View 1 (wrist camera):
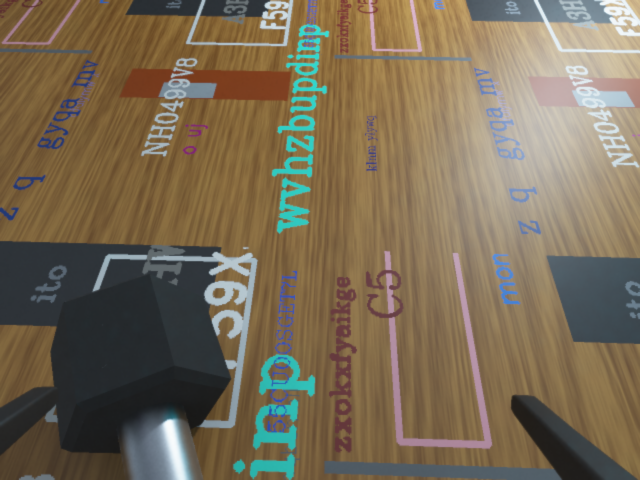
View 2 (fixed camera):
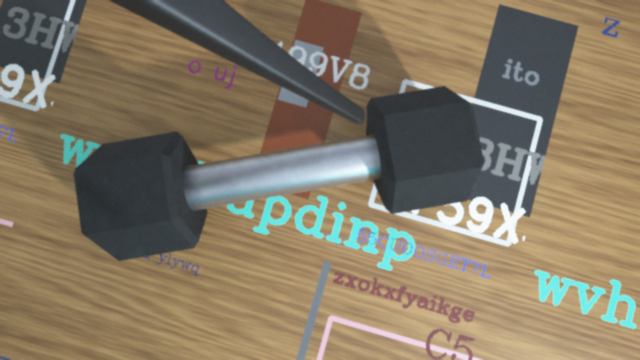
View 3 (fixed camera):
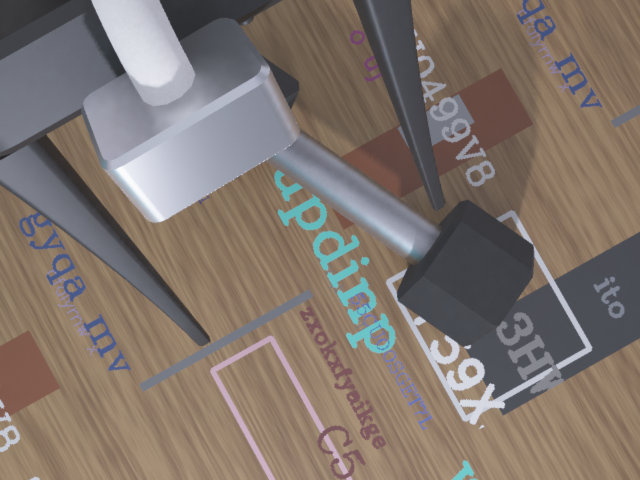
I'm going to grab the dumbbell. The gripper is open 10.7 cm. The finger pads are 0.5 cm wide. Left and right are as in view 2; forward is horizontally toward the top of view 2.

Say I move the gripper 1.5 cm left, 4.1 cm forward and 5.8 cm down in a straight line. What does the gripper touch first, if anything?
Nothing
